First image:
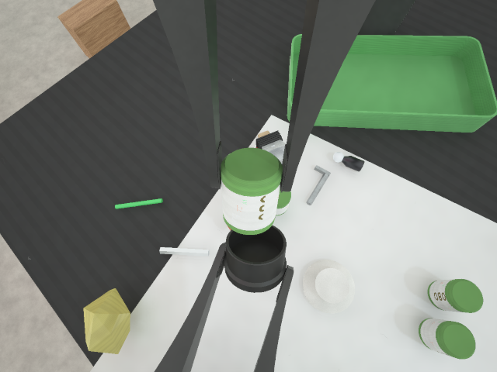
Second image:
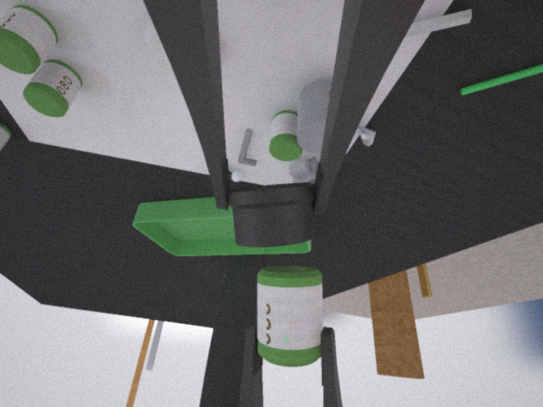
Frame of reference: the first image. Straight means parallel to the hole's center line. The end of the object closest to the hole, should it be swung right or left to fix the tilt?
It should be swung right.

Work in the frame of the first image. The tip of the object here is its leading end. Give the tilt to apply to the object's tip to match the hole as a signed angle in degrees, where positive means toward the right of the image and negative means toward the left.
+2°

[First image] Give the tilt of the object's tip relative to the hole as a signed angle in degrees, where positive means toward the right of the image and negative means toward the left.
-2°

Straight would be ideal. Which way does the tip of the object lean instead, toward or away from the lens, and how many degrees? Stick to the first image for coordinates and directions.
Away from the lens, 9°

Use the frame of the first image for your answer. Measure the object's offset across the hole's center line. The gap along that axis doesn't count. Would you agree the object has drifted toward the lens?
No

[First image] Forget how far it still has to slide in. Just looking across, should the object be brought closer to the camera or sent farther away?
closer

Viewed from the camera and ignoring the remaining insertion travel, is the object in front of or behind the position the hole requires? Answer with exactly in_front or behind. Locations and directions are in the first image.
behind

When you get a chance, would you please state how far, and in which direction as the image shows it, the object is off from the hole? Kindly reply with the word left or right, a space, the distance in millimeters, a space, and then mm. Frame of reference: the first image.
left 4.4 mm

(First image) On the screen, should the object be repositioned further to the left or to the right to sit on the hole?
It should be repositioned further to the right.
